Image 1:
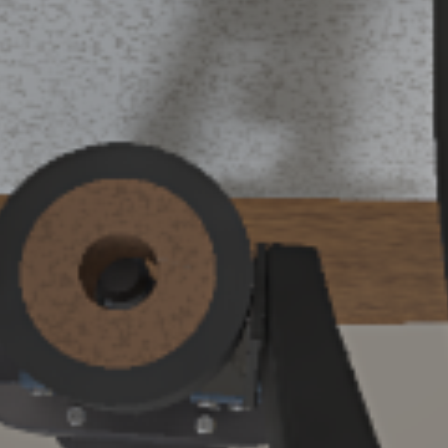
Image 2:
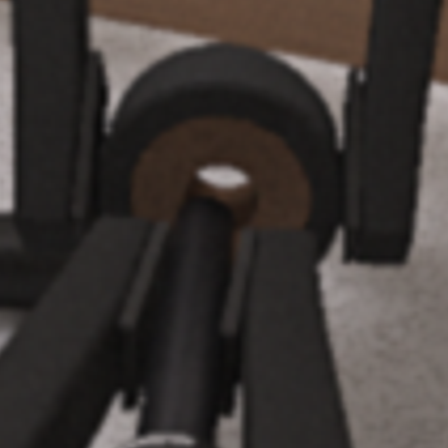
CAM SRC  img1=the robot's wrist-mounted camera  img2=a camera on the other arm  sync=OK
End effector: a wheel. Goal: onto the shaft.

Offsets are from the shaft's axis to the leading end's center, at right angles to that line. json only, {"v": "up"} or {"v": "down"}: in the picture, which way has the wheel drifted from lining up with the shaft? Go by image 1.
{"v": "down"}

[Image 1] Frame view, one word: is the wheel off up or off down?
down

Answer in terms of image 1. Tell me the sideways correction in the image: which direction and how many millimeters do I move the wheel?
Left, 1.8 mm
